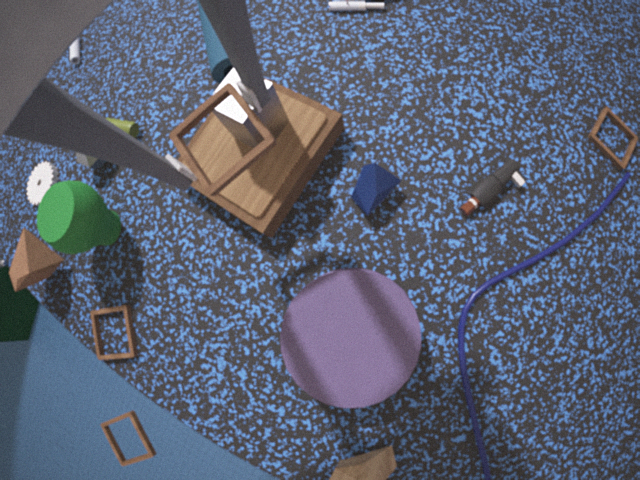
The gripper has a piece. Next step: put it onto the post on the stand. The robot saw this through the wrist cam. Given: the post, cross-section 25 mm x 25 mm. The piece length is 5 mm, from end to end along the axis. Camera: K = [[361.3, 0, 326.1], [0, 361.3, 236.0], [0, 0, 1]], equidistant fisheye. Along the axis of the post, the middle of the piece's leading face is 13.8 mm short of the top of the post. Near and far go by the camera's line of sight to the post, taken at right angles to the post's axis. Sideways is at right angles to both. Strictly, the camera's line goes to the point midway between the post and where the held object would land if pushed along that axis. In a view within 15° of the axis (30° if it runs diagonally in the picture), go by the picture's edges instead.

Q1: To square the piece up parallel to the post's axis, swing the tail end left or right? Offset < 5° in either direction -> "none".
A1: right
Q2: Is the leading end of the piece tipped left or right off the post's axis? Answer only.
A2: right
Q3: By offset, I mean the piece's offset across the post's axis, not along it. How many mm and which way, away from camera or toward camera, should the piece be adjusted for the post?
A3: 26.2 mm away from the camera.
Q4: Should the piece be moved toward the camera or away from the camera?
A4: away from the camera
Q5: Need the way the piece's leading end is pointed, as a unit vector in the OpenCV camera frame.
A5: [0.14, 0.01, 0.99]
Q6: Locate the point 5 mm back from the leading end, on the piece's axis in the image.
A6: [218, 136]
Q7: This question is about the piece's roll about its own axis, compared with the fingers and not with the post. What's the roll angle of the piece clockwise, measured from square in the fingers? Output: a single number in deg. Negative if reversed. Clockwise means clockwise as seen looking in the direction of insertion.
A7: 11
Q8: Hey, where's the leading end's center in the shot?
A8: [223, 139]
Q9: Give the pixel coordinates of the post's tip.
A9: [238, 93]
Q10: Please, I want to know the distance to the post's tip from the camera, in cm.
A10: 18.5 cm
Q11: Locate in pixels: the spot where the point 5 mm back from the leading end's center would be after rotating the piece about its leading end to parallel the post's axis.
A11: [218, 135]
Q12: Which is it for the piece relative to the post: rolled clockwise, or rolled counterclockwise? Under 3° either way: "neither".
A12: clockwise
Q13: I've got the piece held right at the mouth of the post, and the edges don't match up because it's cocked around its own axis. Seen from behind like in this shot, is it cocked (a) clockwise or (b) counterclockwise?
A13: a
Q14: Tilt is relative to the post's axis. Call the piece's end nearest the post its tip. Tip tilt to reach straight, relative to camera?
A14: 6° toward the camera.
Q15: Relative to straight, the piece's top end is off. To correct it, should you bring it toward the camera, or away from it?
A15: away
